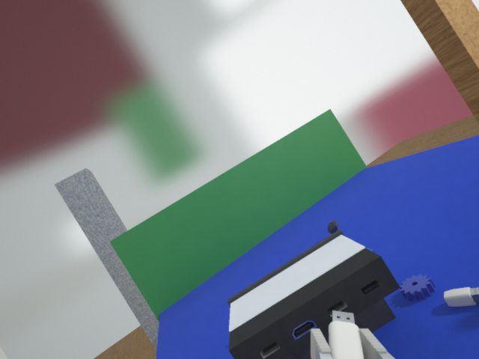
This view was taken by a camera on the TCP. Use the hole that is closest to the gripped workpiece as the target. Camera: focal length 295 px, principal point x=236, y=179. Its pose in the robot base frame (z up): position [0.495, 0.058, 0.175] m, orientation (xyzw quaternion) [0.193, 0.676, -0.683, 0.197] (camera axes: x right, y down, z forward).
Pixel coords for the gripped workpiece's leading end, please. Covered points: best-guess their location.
x=342, y=314

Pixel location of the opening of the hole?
x=337, y=308

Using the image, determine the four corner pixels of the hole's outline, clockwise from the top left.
x=326, y=309, x=343, y=299, x=347, y=306, x=330, y=316

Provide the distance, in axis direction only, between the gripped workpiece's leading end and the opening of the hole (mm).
10

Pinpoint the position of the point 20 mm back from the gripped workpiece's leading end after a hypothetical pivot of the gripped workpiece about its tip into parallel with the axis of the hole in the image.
x=355, y=331

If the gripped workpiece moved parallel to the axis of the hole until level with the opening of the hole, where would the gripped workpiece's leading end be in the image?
x=337, y=308

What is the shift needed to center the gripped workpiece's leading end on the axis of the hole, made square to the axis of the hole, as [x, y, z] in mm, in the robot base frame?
[0.0, 0.0, 0.0]

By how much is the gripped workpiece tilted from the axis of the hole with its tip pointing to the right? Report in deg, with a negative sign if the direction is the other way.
16

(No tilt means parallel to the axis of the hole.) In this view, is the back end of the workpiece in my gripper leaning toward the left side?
Yes

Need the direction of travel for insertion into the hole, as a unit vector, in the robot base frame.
[0.00, -1.00, 0.00]

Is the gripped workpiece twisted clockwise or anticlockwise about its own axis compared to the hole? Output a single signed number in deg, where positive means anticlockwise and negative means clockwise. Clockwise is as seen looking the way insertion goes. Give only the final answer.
-31

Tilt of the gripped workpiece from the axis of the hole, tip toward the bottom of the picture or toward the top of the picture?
Up

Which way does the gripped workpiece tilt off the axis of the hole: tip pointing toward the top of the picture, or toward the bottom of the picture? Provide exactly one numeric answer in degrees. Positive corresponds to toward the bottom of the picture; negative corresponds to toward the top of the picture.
-14
